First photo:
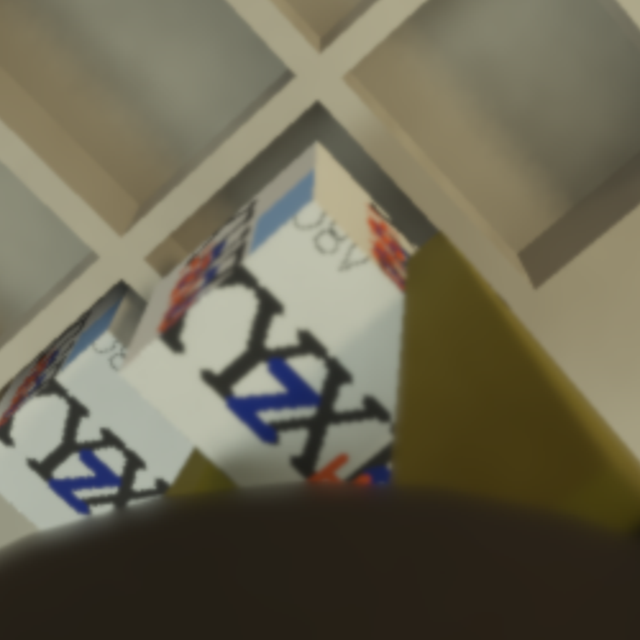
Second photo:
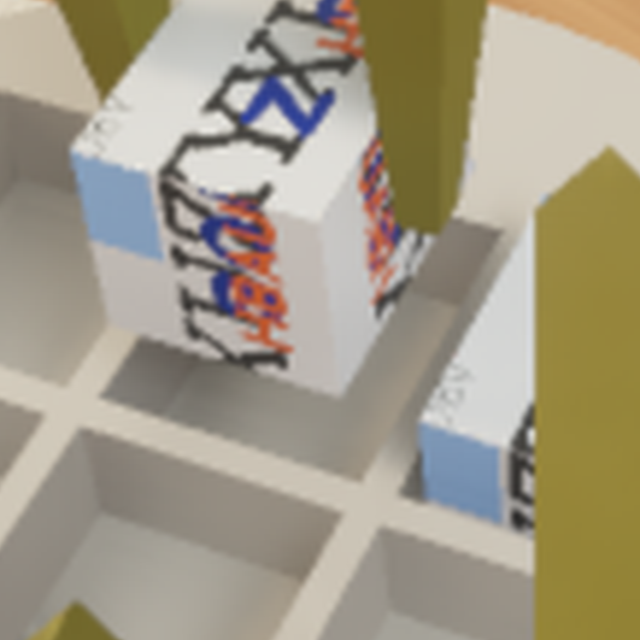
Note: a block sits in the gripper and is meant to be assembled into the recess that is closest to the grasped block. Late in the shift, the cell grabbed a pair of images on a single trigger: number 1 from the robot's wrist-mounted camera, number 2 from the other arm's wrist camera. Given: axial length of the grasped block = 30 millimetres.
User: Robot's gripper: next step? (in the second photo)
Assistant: It's lined up and straight, so guide it straight in.
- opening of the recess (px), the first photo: [328, 284]
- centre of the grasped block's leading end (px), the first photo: [329, 311]
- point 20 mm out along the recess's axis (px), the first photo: [328, 334]
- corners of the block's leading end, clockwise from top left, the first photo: [156, 285], [317, 140], [500, 336], [341, 466]
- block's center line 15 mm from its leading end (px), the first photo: [329, 353]
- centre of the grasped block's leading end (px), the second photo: [294, 248]
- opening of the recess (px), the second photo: [304, 312]
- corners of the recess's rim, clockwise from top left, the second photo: [255, 160], [503, 230], [361, 483], [97, 398]
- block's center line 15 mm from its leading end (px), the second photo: [282, 161]
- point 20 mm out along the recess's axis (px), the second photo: [289, 201]
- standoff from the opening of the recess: 12 mm
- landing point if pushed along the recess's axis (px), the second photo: [303, 312]
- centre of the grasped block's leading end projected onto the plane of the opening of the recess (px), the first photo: [329, 283]
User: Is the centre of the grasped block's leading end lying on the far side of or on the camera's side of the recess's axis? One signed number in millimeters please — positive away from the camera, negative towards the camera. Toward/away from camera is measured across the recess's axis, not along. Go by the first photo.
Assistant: 0
